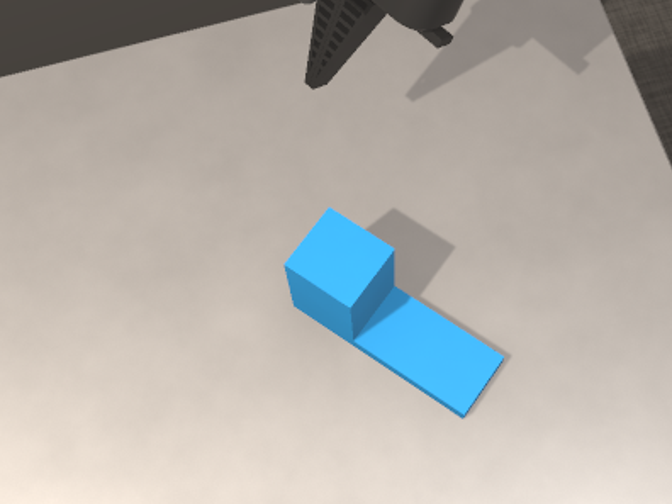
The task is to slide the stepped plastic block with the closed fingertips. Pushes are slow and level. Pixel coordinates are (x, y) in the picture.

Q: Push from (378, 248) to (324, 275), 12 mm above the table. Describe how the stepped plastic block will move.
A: It slides, and turns counterclockwise by about 25° (seen from above).
